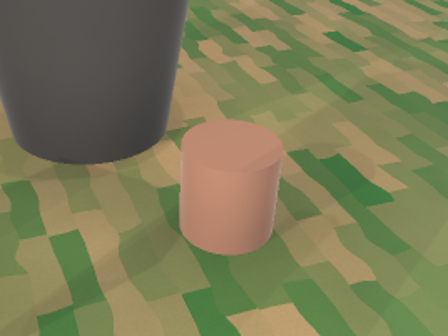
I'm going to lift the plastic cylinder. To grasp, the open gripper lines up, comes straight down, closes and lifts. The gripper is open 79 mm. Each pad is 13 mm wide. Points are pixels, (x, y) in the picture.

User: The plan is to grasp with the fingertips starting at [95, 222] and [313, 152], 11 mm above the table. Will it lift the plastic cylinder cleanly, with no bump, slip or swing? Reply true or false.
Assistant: true
